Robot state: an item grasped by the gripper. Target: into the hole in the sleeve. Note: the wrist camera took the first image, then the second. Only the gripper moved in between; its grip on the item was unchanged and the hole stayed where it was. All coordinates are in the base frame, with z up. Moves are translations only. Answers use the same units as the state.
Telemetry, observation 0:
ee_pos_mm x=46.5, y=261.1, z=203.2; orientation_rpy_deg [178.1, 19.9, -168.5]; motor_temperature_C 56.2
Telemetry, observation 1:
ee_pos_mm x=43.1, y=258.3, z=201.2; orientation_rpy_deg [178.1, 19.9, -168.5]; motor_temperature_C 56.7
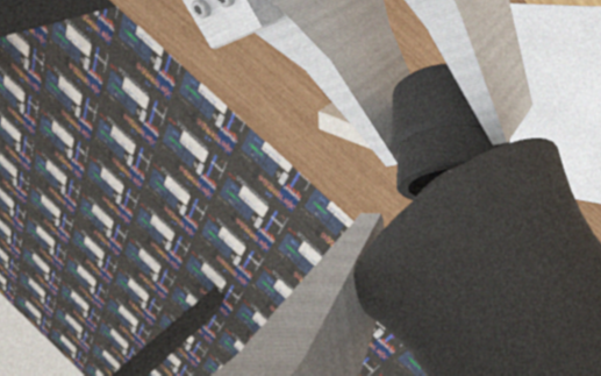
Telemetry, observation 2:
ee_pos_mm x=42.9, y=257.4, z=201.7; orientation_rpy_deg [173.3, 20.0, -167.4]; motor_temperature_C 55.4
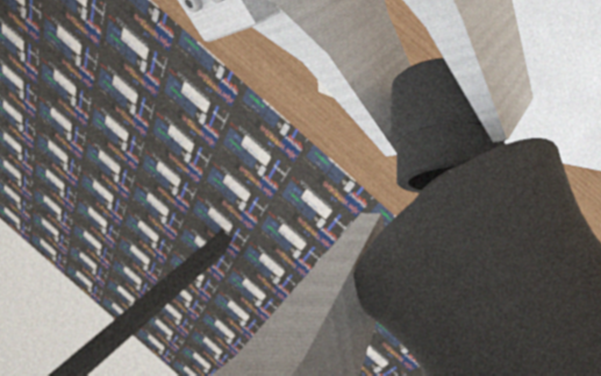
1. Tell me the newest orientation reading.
[173.3, 20.0, -167.4]
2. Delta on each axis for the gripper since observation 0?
x=-3.6, y=-3.7, z=-1.5
